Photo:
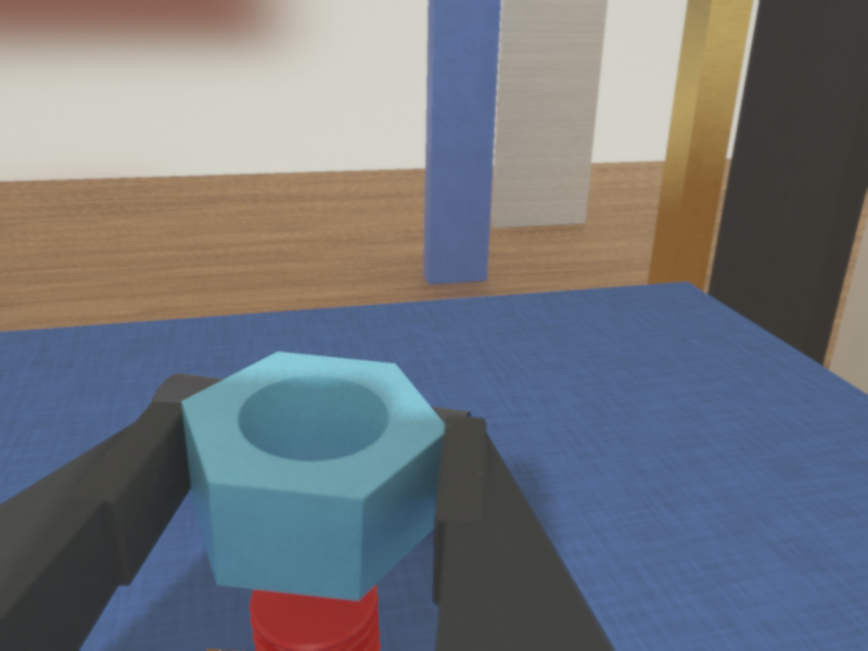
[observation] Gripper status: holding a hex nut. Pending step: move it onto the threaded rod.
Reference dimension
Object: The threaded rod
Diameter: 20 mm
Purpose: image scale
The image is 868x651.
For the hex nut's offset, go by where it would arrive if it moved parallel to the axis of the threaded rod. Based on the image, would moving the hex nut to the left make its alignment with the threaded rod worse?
No
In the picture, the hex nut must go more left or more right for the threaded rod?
More left
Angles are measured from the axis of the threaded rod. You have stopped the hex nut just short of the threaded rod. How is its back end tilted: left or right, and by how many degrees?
Right, 4°
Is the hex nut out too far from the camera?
Yes
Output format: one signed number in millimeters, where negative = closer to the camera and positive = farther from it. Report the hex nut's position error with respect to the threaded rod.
3
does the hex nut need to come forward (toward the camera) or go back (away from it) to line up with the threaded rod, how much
forward, 3 mm
